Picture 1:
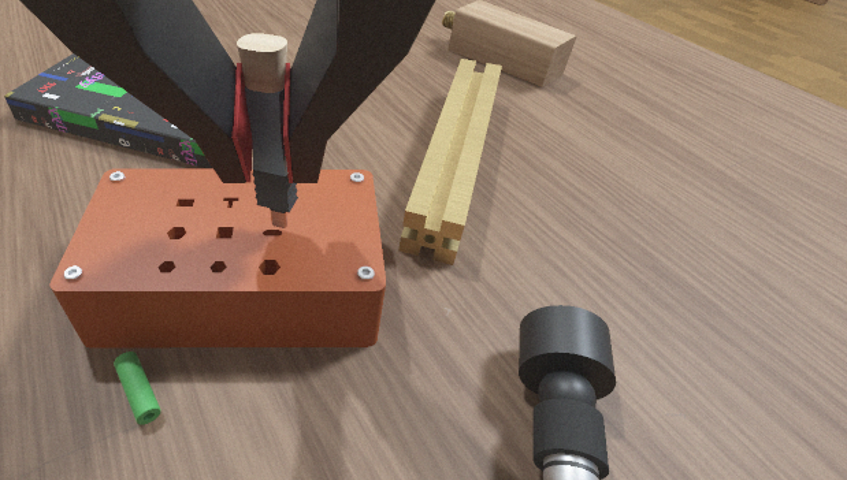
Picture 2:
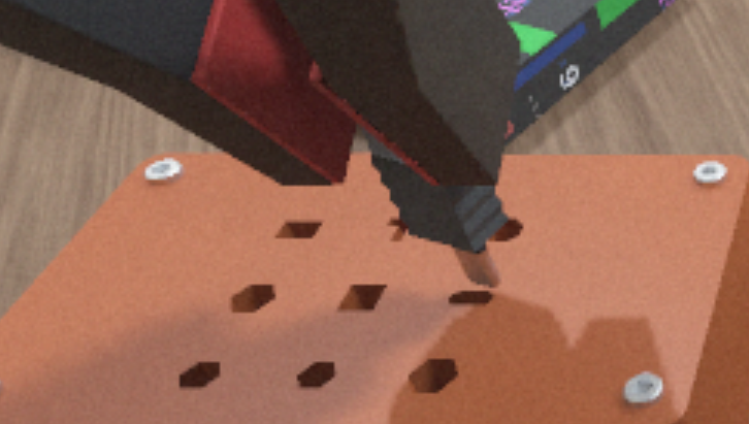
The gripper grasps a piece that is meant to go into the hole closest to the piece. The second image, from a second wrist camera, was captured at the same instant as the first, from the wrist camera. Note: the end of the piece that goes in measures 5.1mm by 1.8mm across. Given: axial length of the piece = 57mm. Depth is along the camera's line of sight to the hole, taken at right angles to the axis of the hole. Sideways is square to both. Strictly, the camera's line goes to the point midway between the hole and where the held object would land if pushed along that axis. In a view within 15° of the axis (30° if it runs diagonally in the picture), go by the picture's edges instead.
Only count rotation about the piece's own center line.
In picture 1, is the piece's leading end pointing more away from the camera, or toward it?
Away

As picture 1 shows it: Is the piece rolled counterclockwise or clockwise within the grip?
Clockwise

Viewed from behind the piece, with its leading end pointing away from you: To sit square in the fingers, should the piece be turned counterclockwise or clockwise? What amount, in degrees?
20° counterclockwise

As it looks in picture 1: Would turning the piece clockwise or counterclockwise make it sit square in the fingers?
Counterclockwise

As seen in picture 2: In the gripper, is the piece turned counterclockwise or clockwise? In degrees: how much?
20° clockwise
